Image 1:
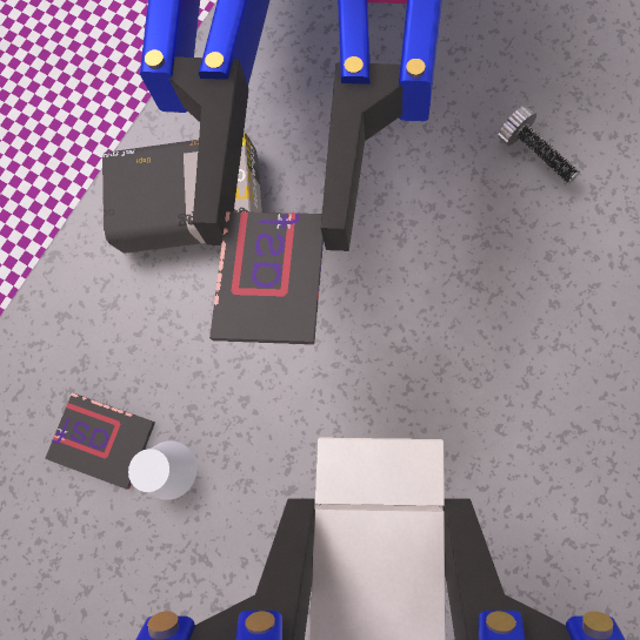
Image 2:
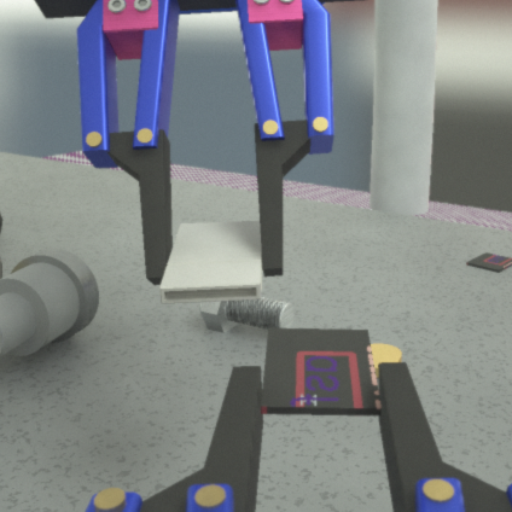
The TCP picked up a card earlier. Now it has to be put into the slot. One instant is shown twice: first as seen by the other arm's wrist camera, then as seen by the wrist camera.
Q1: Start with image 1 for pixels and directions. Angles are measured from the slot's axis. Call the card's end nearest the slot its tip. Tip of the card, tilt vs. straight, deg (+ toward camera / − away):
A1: -2°
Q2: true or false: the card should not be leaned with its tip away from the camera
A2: true
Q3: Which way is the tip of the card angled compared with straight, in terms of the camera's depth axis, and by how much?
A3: Away from the camera, 2°
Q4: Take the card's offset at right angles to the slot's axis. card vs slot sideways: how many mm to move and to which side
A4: 27.4 mm, right
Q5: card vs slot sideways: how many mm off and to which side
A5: 27.4 mm, left
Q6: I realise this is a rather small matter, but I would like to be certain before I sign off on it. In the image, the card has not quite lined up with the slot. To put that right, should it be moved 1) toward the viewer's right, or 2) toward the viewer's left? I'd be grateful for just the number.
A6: 1
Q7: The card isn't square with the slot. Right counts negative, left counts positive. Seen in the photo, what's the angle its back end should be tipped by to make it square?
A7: 2°
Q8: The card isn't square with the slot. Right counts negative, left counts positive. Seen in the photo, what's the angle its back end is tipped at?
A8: -2°
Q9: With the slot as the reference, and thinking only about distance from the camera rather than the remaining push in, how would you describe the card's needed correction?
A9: Closer to the camera
